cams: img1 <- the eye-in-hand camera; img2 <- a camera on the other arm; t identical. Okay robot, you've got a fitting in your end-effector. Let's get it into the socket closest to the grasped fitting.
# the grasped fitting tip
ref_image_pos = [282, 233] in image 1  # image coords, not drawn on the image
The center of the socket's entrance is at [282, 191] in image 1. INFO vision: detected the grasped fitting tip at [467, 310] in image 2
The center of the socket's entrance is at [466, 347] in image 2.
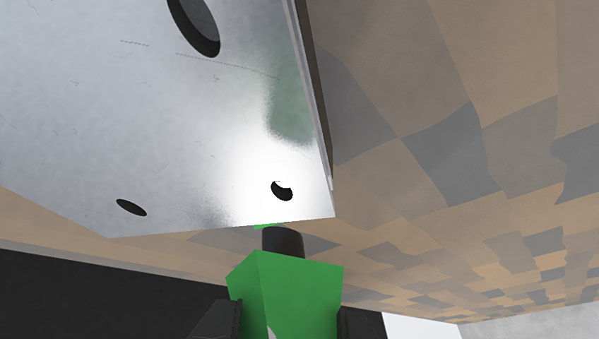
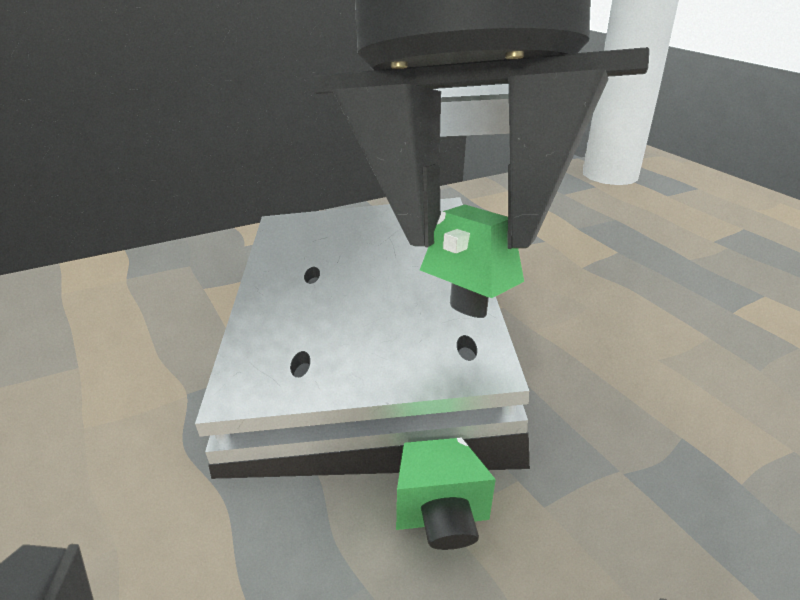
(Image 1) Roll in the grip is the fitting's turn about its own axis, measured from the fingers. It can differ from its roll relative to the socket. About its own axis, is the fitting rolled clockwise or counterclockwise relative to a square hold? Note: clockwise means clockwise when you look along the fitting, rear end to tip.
Clockwise
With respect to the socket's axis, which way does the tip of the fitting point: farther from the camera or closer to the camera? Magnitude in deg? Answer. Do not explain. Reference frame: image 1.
Farther, 8 deg
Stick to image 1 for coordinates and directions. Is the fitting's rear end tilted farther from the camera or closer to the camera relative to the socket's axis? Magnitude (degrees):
Closer, 8 deg
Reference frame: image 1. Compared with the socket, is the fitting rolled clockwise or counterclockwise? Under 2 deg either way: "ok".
Counterclockwise
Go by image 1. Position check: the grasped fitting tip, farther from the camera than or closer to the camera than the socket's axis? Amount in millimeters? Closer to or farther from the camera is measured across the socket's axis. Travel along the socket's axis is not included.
Closer, 0.6 mm
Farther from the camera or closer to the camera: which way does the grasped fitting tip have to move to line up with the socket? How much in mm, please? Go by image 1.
Farther, 0.6 mm
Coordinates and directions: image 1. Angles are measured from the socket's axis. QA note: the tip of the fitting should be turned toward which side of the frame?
Right
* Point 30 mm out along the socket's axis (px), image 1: [279, 274]
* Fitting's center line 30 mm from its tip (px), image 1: [290, 330]
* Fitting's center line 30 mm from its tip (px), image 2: [475, 231]
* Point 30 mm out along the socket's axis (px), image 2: [465, 279]
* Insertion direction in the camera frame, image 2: [0.08, 0.84, 0.54]
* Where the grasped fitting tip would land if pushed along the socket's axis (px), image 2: [468, 346]
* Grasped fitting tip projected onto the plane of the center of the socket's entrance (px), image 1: [283, 190]
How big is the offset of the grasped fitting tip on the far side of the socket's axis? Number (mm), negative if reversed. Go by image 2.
0.5
